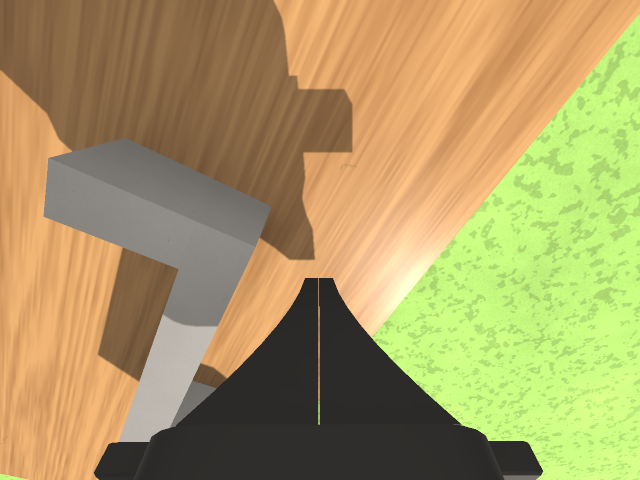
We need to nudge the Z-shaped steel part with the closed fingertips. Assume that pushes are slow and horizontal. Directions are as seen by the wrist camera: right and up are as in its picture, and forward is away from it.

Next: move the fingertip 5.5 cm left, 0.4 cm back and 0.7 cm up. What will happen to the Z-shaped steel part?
It slides, and turns counterclockwise by about 25° (seen from above).
